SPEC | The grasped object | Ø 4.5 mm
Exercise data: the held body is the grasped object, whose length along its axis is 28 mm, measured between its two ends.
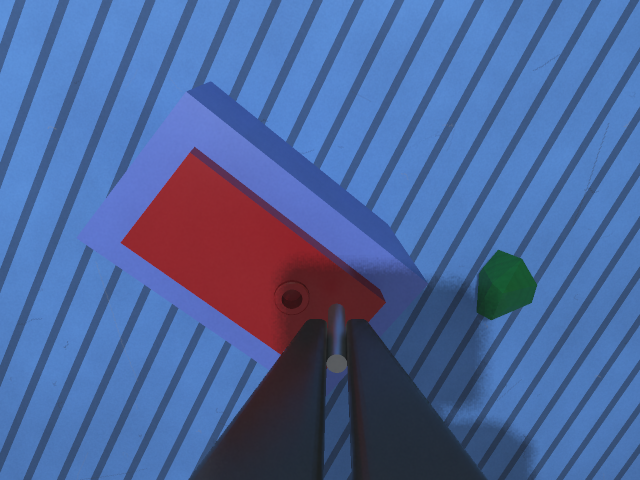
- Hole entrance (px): (291, 299)
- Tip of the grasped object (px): (336, 311)
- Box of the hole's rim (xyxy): [281, 289, 302, 308]
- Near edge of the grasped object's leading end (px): (335, 303)
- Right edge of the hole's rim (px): (302, 297)
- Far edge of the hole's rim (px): (293, 308)
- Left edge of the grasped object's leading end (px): (328, 312)
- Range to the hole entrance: 16.5 cm
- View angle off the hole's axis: 22.7°
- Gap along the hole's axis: 7.1 mm
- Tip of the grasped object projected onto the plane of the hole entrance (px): (333, 301)
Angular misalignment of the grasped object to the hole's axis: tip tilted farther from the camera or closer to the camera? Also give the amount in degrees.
1.1° farther
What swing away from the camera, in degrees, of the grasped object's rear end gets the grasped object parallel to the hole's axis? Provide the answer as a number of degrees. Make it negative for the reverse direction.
1.1
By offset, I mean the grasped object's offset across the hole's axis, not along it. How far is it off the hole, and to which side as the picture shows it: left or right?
11.2 mm to the right
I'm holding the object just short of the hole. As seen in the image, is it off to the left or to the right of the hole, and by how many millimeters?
To the right, 11.2 mm
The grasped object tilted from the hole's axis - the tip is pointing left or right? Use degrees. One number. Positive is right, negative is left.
5.5
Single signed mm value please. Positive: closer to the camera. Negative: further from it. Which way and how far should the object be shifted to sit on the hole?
2.5
